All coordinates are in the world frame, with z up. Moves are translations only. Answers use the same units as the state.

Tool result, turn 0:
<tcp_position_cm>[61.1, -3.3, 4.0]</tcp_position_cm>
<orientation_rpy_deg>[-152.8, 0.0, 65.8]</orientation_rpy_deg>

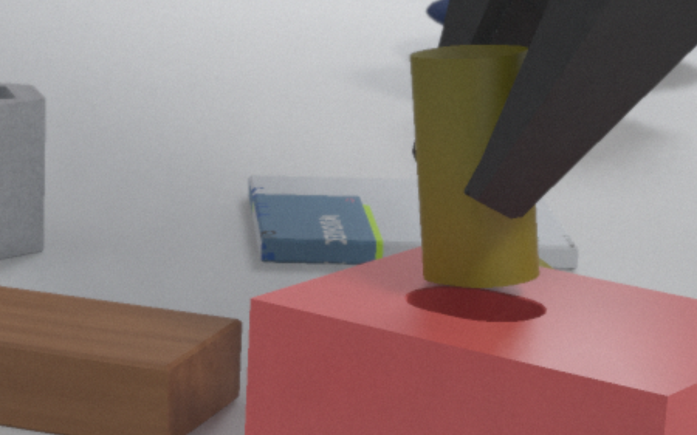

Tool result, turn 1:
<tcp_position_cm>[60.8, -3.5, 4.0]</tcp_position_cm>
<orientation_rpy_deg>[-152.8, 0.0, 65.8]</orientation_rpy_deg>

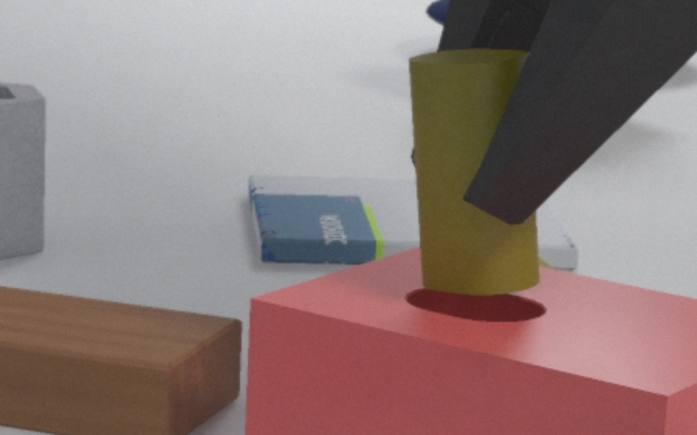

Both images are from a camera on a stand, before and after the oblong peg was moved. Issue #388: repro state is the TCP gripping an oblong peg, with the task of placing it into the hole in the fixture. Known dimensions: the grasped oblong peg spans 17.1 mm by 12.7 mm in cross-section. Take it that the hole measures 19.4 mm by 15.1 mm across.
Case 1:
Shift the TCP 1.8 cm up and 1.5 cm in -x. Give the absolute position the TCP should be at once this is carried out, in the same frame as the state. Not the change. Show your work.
Now at [60.8, -3.5, 4.0]
Move by [-1.5, 0.0, 1.8]
x: 60.8 - 1.5 = 59.3
y: -3.5 + 0.0 = -3.5
z: 4.0 + 1.8 = 5.8
Answer: [59.3, -3.5, 5.8]

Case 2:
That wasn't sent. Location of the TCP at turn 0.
[61.1, -3.3, 4.0]
